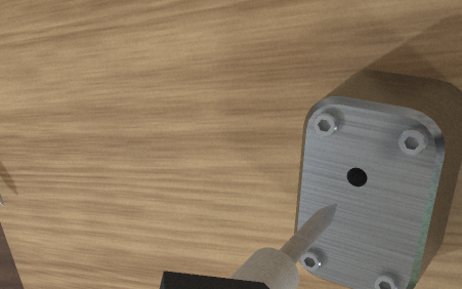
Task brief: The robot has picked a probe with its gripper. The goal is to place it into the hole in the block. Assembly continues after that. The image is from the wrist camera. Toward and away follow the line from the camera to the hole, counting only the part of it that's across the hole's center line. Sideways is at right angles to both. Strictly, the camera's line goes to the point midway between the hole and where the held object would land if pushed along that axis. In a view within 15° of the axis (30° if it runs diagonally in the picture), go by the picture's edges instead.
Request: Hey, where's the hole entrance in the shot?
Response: (356, 177)
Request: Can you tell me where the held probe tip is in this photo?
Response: (335, 204)
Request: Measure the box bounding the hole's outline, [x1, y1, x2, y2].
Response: [346, 167, 367, 186]
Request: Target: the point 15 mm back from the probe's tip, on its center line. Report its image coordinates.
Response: (302, 241)
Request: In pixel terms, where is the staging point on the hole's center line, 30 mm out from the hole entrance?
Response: (290, 246)
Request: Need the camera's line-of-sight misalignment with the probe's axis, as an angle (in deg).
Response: 34
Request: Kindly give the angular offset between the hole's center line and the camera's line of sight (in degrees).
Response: 32
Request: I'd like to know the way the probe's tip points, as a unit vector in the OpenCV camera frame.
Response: [0.60, -0.47, 0.64]
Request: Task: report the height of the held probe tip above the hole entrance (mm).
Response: 12
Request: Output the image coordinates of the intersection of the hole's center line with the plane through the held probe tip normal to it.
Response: (332, 202)
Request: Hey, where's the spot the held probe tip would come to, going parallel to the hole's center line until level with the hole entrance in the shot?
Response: (360, 179)
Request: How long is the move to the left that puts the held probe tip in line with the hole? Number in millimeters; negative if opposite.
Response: 1
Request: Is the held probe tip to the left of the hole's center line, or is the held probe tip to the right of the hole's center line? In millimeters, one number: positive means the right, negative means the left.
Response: 1
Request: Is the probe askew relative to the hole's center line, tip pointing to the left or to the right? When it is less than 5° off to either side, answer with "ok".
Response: ok
